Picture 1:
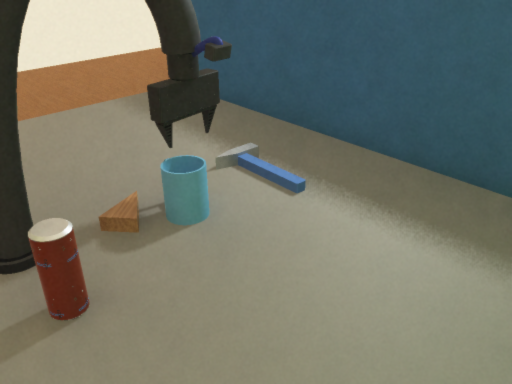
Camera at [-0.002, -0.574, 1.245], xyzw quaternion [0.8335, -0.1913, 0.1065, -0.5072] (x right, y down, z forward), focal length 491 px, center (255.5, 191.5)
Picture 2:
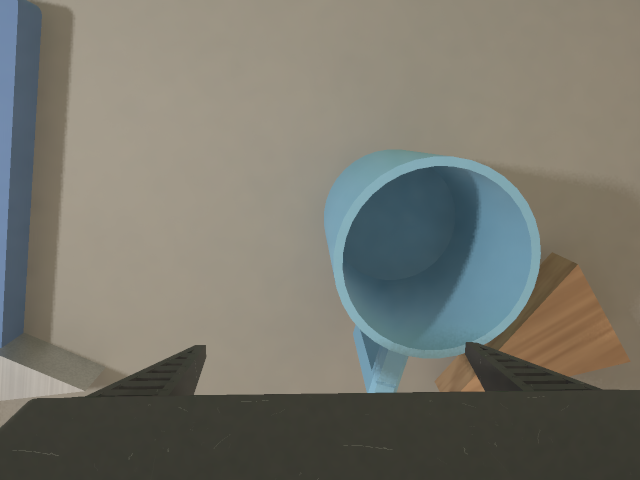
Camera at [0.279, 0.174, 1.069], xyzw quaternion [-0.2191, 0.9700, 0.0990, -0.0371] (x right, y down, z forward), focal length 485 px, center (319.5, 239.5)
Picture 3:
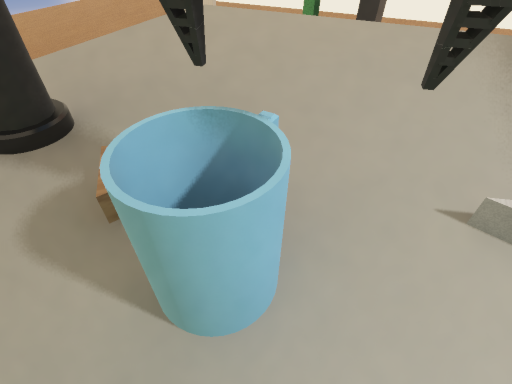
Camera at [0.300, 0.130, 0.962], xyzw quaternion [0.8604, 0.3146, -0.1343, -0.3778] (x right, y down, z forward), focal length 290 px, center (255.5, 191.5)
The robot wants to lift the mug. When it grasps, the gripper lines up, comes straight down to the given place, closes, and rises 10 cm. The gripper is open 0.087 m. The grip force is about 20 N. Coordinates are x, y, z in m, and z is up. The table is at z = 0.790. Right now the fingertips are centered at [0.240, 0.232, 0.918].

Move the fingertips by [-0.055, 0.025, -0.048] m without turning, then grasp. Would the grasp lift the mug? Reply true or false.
false

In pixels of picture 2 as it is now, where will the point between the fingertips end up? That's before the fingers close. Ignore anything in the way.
[414, 398]

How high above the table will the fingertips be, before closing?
0.080 m

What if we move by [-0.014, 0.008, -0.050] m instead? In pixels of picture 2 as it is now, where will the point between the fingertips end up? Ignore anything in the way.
[349, 327]

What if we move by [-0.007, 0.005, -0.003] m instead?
[349, 365]
